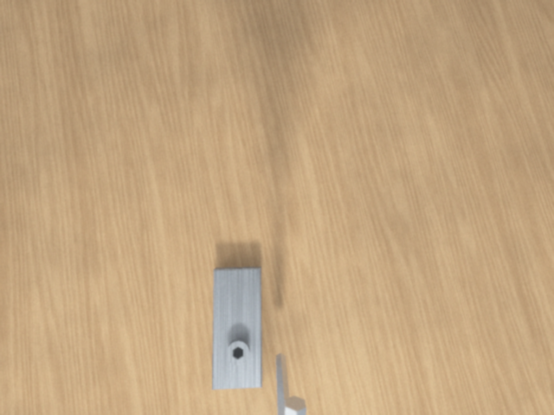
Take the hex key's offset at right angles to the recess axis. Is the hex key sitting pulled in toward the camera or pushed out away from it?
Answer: Pushed out away from the camera, 1.3 mm.
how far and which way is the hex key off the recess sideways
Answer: 22.6 mm right
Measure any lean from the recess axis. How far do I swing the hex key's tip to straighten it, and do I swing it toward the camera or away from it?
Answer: 2°, away from the camera
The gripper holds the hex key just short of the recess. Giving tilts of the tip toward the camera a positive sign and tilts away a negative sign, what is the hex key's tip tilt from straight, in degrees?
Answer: +2°
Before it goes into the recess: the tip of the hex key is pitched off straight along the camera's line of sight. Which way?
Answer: Toward the lens
